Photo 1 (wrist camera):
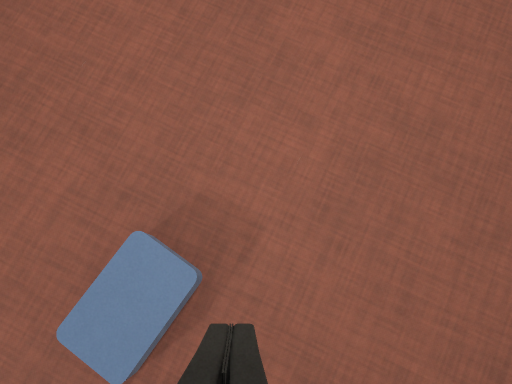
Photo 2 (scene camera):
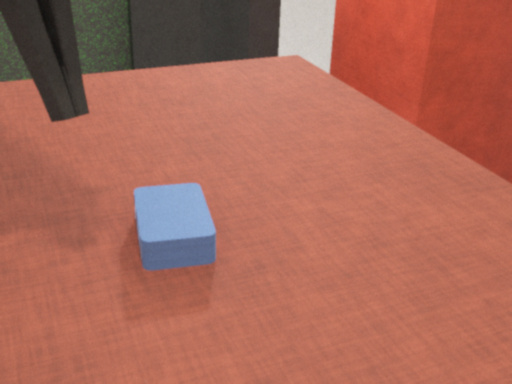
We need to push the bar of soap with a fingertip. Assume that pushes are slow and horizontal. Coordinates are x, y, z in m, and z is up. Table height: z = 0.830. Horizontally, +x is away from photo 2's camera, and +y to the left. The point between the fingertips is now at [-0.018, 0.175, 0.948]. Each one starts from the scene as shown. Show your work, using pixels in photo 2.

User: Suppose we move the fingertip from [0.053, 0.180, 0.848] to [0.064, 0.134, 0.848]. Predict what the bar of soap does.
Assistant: Center of mass: [173, 223]
Path: [100, 201] to [159, 196]
Looking along the push, its line passes 0.036 m left of the center of mass.
Pushing on the left turns it clockwise.
Answer: It slides, and turns clockwise by about 30° (seen from above).

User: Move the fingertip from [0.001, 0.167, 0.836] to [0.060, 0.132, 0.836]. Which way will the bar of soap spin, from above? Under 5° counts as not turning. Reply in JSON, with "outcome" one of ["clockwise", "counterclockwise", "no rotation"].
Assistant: Center of mass: [173, 223]
Path: [104, 250] to [162, 211]
Looking along the push, its line passes 0.026 m left of the center of mass.
Pushing on the left turns it clockwise.
Answer: {"outcome": "clockwise"}

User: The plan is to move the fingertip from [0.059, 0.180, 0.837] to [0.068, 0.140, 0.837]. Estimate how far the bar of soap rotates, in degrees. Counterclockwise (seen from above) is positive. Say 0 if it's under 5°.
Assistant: Center of mass: [173, 223]
Path: [104, 208] to [153, 204]
Looking along the push, its line passes 0.042 m left of the center of mass.
Pushing on the left turns it clockwise.
Answer: -21
